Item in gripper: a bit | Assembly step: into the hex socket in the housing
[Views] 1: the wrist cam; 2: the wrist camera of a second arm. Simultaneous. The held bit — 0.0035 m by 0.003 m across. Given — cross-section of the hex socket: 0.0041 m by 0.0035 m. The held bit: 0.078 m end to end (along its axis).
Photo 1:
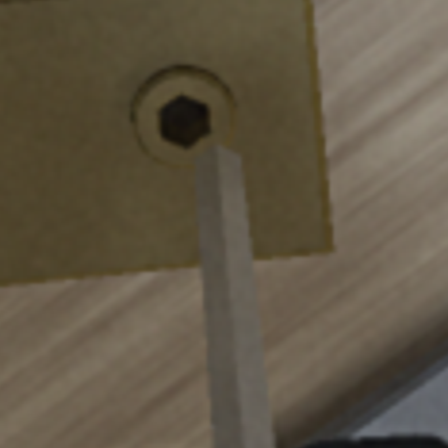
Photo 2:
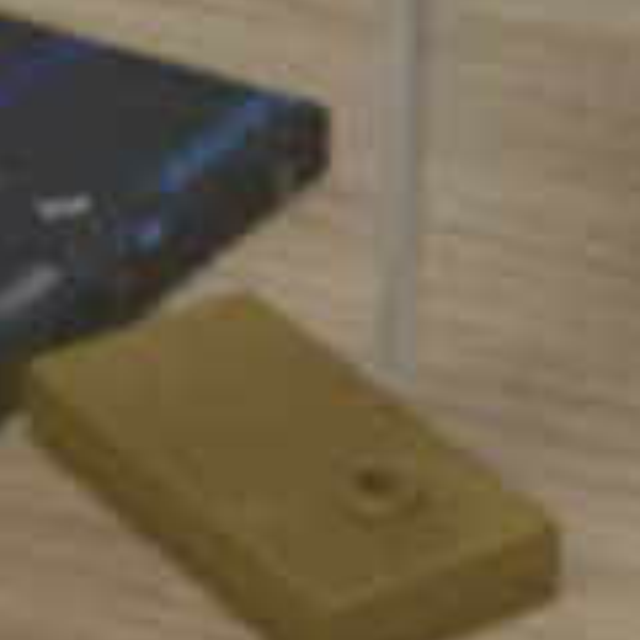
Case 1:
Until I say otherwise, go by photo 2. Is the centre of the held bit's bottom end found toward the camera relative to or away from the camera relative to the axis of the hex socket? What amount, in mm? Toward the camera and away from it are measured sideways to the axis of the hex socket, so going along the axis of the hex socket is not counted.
1.6 mm toward
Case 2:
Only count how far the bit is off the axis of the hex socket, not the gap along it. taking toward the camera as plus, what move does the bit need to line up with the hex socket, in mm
-1.6 mm
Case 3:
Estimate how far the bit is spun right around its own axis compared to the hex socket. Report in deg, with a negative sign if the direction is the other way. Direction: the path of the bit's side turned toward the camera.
-2
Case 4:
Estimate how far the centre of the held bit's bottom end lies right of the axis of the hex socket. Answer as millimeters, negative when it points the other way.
1.3
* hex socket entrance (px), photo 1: (183, 121)
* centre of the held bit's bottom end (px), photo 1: (217, 168)
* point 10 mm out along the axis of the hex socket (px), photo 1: (186, 170)
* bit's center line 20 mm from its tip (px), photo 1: (228, 283)
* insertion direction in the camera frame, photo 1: [-0.08, -0.30, 0.95]
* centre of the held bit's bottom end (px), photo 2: (399, 373)
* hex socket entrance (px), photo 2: (379, 480)
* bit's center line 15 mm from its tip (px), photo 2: (404, 196)
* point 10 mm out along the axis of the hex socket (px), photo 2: (381, 367)
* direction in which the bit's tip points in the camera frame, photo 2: [0.00, 0.86, 0.51]
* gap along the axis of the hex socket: 10.6 mm
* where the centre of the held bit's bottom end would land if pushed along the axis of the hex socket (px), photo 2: (396, 492)
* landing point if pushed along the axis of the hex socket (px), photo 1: (213, 117)
